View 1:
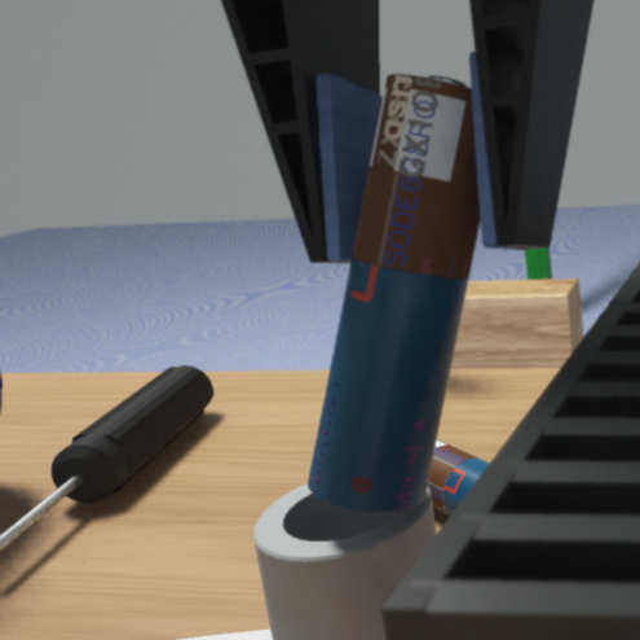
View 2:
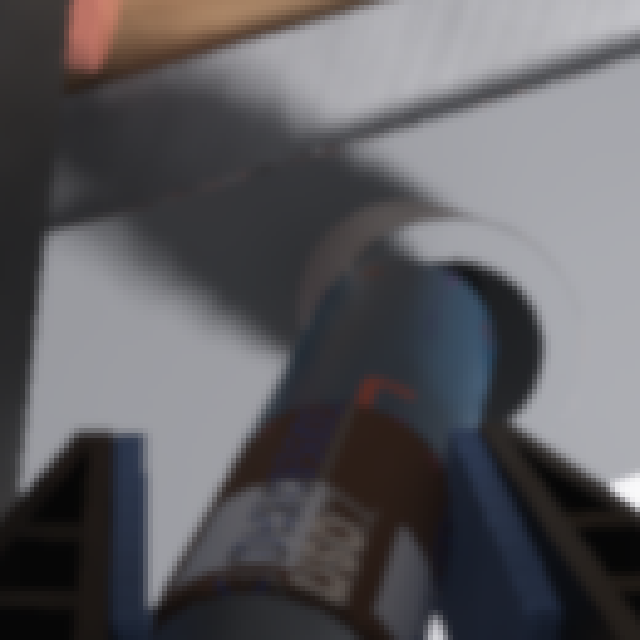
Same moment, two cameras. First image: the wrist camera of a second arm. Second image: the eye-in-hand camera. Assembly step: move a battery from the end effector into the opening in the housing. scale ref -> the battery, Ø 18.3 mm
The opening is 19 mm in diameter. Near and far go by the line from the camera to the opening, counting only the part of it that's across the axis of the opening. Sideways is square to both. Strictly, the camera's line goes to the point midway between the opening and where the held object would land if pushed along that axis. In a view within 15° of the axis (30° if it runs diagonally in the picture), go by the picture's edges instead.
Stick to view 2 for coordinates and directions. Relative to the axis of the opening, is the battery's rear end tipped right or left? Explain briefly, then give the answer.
Leading end at (401, 343)
50 mm back along its center line: (307, 592)
If it were straight, that would be at (470, 430)
The difference has a component of 156.2 px left
At about 14.33 px/mm, that's 156.2 / 14.33 = 10.9 mm
Its rear end leans asin(10.9 / 50) = 13° that way, so its leading end points right
=> Left
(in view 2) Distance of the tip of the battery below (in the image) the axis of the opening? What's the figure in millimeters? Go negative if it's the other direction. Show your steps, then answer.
Leading end at (401, 343), opening at (451, 352)
Gap along the axis ≈ 4.3 mm
Pushed straight in, it lands at (397, 338)
Its miss has a component of 14.7 px toward the top of the picture
Scale that way ≈ 9.82 px/mm
Offset = 14.7 / 9.82 = 1.5 mm
=> -1.5
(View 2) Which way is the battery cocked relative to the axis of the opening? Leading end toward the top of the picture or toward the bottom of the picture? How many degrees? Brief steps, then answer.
Leading end at (401, 343)
50 mm back along its center line: (307, 592)
If it were straight, that would be at (470, 430)
The difference has a component of 168.5 px toward the bottom of the picture
At about 13.88 px/mm, that's 168.5 / 13.88 = 12.1 mm
Its rear end leans asin(12.1 / 50) = 14° that way, so its leading end points toward the top of the picture
=> 14° up
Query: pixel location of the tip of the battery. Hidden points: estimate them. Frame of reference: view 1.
(367, 490)
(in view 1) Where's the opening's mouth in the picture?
(344, 508)
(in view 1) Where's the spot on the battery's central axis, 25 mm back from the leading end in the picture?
(397, 337)
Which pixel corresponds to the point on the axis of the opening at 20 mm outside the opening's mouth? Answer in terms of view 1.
(326, 394)
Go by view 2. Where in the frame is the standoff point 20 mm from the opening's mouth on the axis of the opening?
(479, 380)
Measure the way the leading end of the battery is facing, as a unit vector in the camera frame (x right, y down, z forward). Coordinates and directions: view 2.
[0.28, -0.17, 0.94]
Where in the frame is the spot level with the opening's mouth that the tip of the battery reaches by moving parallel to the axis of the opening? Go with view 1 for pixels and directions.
(370, 515)
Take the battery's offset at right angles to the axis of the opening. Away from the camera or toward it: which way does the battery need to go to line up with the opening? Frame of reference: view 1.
away
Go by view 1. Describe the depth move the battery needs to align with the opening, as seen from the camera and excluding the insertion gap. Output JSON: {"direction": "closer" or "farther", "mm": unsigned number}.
{"direction": "farther", "mm": 4.2}
